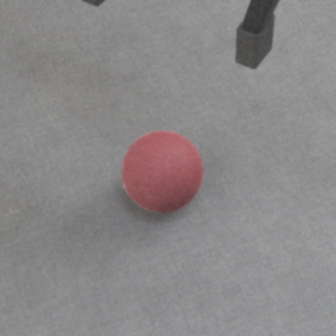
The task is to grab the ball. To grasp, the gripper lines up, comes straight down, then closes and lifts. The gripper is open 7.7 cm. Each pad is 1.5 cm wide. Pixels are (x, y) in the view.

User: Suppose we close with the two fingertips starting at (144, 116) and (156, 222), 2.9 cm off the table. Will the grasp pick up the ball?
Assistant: Yes.
